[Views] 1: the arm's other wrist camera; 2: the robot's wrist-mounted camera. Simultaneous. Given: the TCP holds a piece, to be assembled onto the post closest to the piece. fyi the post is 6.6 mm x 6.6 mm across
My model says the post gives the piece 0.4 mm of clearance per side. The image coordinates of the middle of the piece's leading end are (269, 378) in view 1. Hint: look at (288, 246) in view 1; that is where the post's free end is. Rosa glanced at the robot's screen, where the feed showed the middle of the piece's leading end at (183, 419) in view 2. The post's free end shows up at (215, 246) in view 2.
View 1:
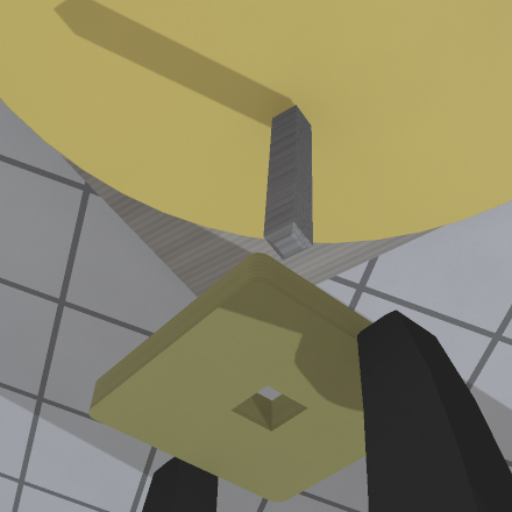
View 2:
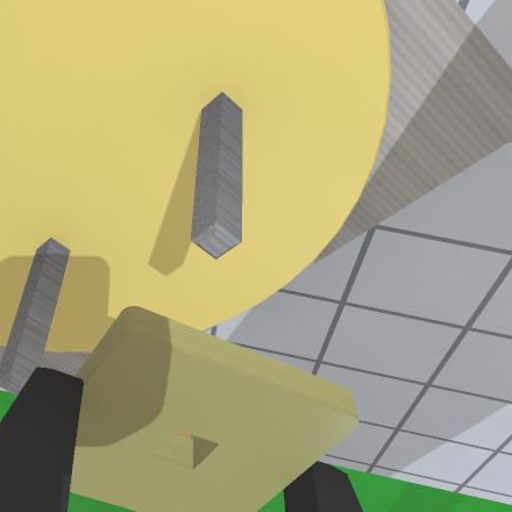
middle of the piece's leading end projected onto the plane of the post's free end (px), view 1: (277, 228)
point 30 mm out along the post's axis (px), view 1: (284, 373)

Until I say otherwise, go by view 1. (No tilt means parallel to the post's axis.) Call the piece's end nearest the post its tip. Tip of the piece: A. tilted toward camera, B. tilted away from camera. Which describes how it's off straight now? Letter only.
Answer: A

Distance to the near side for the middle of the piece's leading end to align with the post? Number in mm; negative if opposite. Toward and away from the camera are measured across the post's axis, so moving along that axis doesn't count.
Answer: -4

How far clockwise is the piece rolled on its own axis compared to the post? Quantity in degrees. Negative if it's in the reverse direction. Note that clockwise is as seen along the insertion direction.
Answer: -14.5
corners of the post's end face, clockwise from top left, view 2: (201, 246), (216, 235), (230, 246), (215, 257)
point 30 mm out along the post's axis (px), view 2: (209, 383)

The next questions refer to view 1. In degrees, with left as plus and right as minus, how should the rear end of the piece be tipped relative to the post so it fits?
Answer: +1.6°

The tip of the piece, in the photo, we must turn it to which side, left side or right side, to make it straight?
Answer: right
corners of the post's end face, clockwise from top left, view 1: (273, 243), (291, 235), (302, 248), (285, 257)
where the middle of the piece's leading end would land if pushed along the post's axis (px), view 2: (195, 257)
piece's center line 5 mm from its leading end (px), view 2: (183, 449)
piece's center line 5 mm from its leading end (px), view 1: (269, 408)
